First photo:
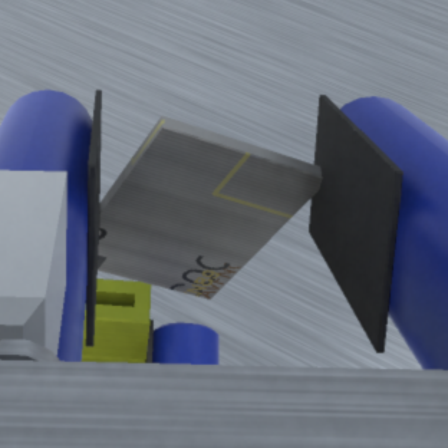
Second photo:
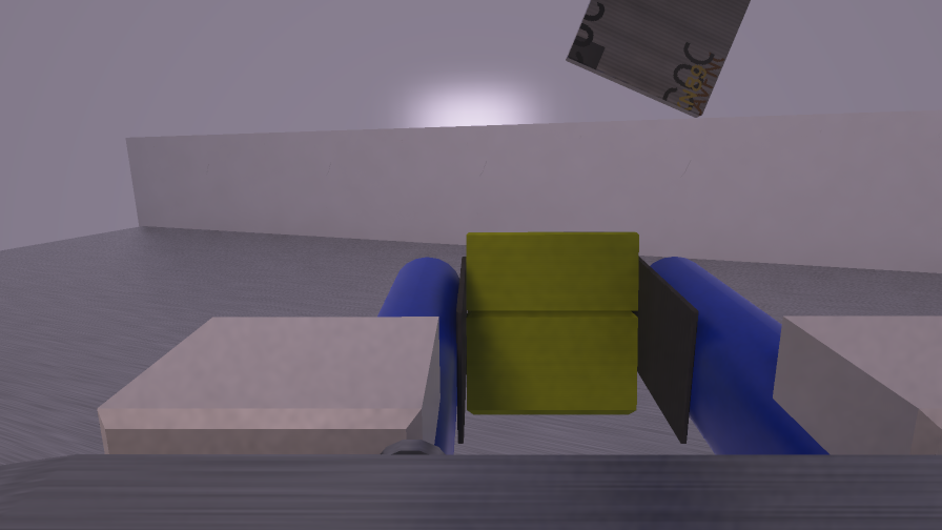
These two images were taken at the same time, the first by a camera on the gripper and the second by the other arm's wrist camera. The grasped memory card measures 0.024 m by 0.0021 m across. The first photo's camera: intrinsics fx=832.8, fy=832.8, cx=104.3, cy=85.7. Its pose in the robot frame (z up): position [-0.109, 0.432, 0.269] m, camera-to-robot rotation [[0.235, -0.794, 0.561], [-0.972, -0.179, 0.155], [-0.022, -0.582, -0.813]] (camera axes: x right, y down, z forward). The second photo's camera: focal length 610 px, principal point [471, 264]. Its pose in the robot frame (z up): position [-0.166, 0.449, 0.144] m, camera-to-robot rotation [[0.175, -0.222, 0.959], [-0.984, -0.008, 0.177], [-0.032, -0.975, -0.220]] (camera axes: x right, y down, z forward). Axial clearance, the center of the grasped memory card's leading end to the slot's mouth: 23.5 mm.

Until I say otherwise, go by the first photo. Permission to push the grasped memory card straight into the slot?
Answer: Not yet. Tilt the grasped memory card's back end 23° left, pivoting on its leading end. Roll it 3° clockwise, as seen from its back end. Move the grasped memory card 11.8 mm left and 10.3 mm away from the camera. Then push it straight in.
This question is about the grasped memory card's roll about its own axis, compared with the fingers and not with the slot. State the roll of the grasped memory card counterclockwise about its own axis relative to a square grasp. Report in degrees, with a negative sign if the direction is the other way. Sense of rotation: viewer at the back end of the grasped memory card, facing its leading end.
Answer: 0
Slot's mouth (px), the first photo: [66, 295]
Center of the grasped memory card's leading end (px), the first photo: [139, 276]
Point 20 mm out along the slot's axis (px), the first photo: [64, 231]
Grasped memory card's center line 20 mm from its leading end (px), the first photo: [202, 201]
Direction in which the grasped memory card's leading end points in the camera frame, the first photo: [-0.40, 0.65, 0.64]
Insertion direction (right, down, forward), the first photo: [-0.02, 0.70, 0.71]
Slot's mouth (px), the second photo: [549, 232]
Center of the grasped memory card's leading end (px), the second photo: [633, 88]
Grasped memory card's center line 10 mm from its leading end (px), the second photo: [656, 31]
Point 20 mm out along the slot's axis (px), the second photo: [550, 120]
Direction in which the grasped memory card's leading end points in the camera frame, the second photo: [-0.38, 0.92, 0.02]
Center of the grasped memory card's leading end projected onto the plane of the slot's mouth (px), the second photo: [631, 232]
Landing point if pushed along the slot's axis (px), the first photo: [132, 350]
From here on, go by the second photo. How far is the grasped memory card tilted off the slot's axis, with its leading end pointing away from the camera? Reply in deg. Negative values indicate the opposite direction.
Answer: -7
